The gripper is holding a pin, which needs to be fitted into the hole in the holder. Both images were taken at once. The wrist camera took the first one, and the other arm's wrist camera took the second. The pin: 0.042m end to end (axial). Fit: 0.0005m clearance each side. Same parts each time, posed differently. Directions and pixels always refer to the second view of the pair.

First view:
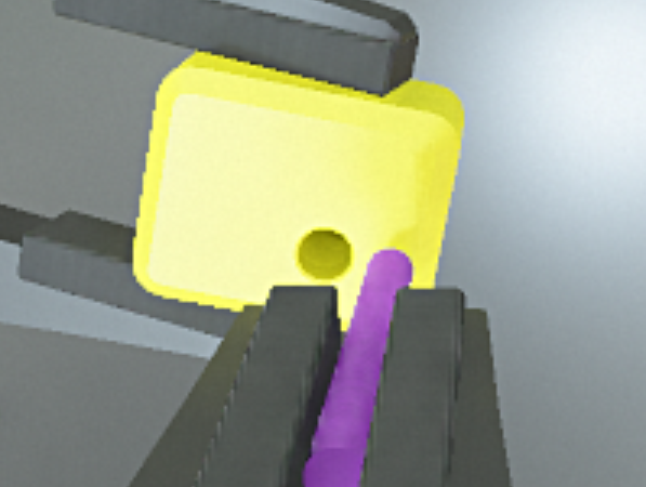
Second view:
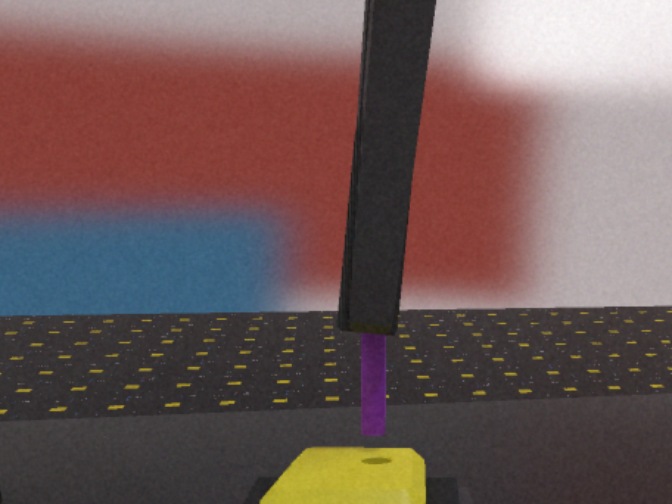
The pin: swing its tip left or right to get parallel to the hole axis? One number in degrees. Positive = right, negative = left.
0

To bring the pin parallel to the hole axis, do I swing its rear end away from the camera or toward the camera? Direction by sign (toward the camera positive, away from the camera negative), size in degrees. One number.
0

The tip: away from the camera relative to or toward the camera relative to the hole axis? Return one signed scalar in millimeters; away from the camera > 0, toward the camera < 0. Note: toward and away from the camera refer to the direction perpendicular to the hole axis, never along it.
+7.5

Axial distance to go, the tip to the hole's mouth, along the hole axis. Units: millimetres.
3.5 mm

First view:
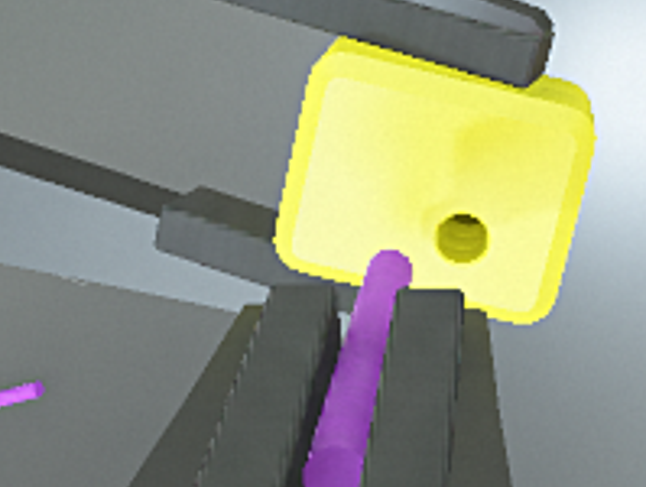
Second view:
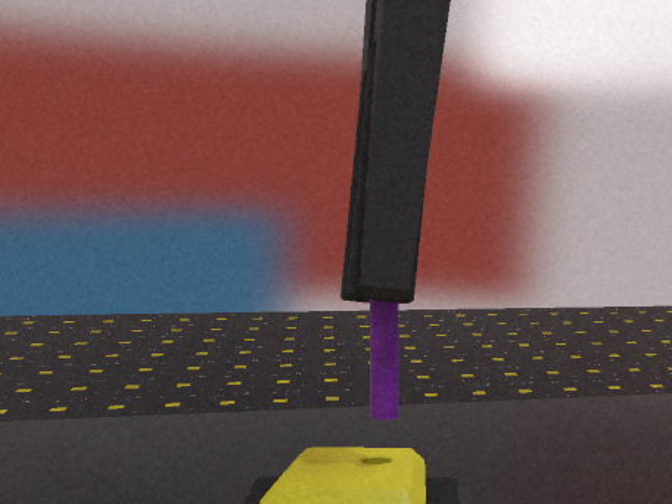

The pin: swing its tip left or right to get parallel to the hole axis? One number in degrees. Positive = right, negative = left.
0

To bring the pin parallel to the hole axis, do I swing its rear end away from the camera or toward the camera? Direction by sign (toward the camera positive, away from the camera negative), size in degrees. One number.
+1

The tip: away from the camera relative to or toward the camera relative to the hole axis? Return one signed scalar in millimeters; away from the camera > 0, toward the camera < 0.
-7.0

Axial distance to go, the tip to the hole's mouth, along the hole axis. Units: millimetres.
9.4 mm

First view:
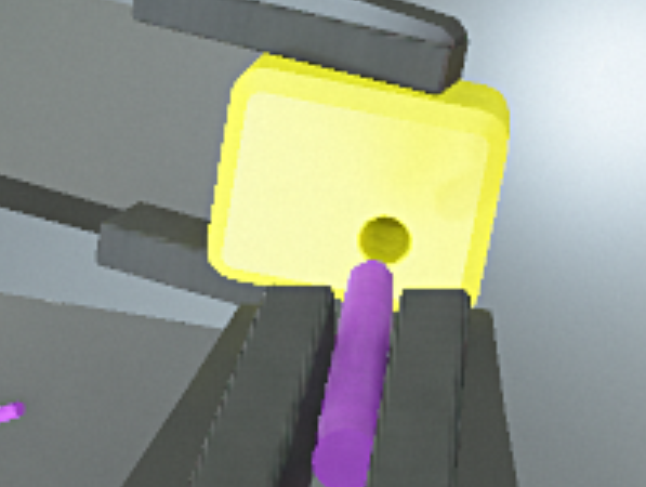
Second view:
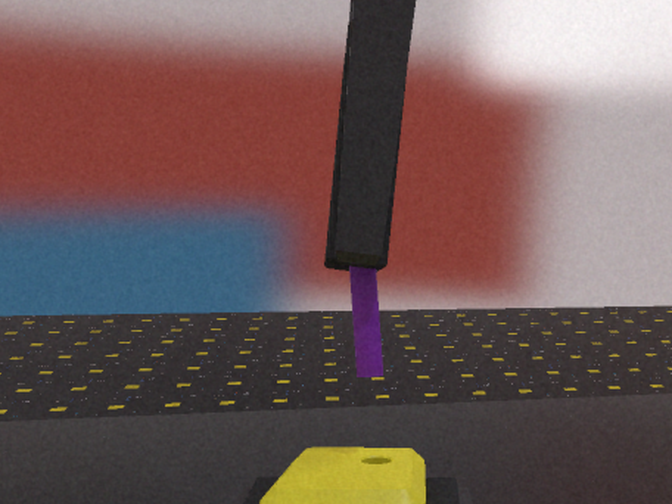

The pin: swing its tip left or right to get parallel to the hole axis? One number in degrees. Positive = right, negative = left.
-4

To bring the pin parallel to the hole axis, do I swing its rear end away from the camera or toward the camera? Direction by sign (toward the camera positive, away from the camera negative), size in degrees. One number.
+3

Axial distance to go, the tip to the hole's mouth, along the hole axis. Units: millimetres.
15.9 mm

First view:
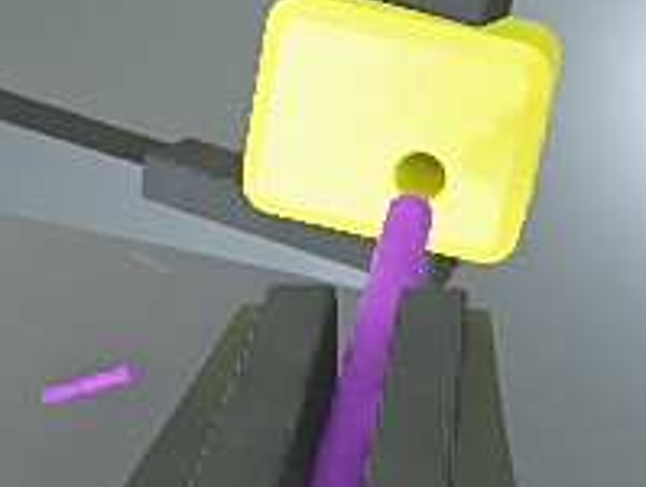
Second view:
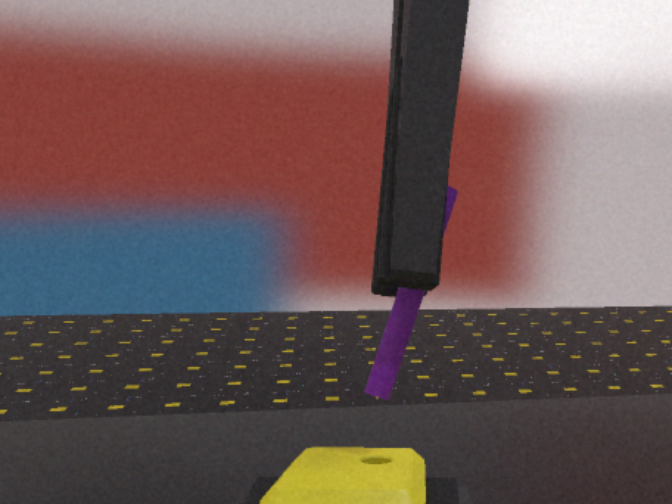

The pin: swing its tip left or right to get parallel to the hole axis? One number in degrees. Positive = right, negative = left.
+18

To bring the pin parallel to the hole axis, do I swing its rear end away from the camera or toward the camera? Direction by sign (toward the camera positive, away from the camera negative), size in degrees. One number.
+4

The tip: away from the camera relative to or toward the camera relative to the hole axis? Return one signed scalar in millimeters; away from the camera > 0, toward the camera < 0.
+1.3

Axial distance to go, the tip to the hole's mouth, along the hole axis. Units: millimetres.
12.1 mm

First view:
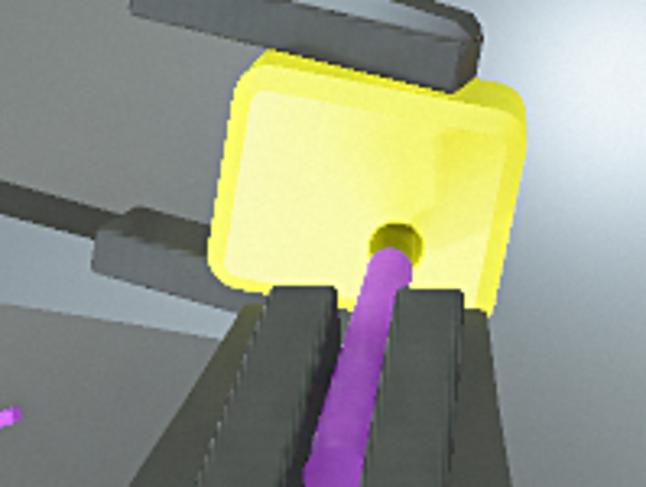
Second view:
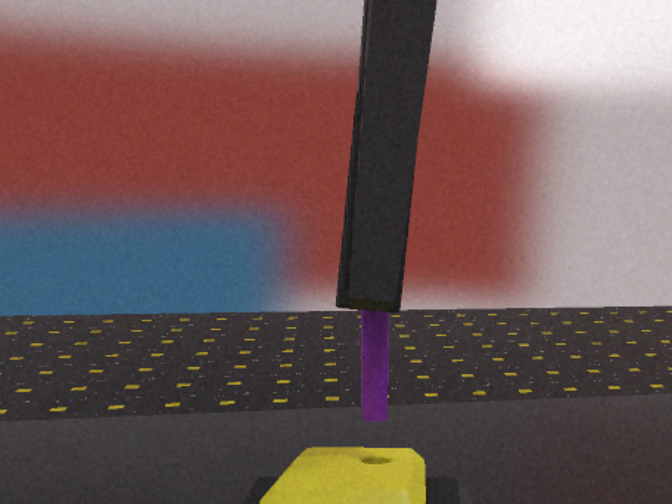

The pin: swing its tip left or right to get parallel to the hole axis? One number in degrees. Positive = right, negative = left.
0

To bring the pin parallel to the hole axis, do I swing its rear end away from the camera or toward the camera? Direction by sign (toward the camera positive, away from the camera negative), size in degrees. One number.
0

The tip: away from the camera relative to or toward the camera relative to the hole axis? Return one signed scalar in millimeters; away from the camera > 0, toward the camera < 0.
0.0

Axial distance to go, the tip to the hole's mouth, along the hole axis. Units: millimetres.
7.8 mm

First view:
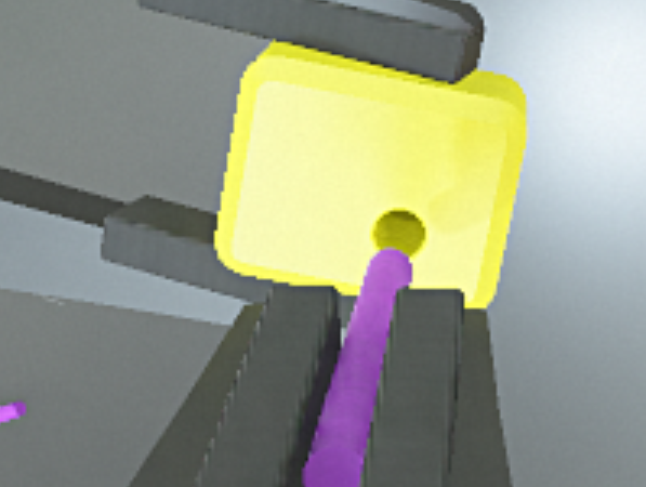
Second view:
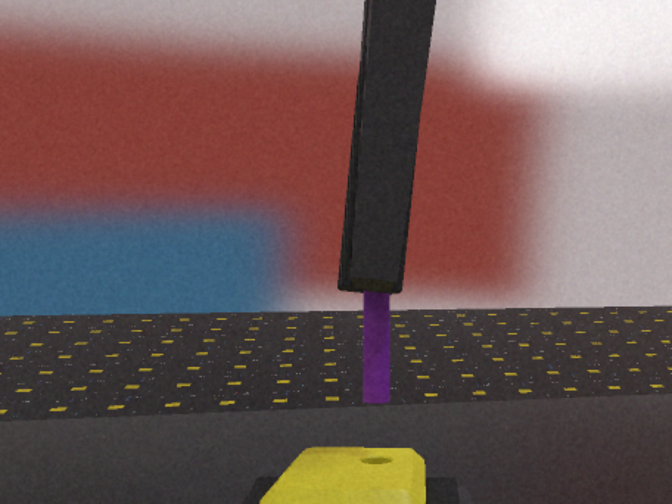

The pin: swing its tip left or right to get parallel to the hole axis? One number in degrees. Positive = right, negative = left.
0

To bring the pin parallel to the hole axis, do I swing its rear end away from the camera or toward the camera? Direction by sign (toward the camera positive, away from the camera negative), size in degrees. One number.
0

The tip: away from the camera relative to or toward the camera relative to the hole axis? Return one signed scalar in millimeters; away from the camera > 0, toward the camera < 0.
0.0

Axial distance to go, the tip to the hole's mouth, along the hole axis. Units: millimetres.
11.2 mm
